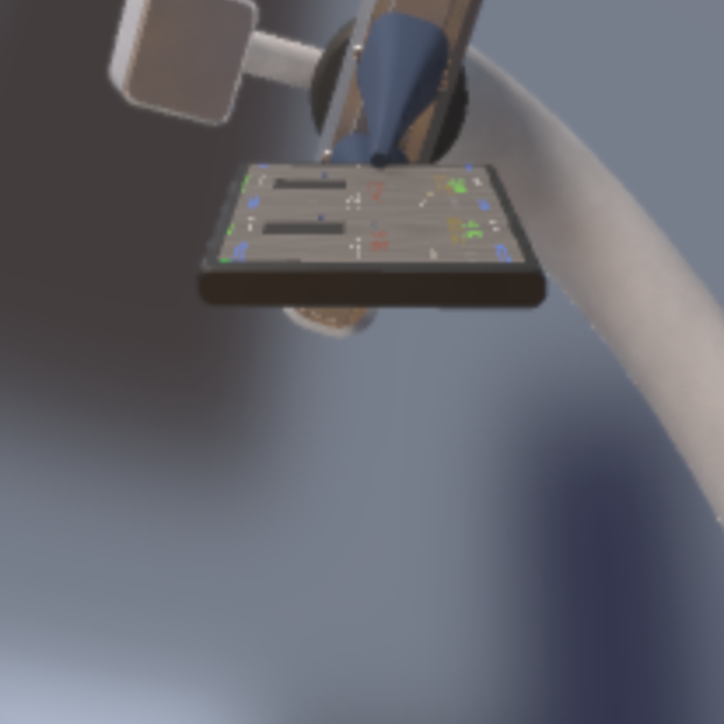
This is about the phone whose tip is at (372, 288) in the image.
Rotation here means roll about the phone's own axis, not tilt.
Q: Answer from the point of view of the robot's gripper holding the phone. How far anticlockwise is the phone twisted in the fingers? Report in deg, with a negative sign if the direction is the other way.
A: -17.6
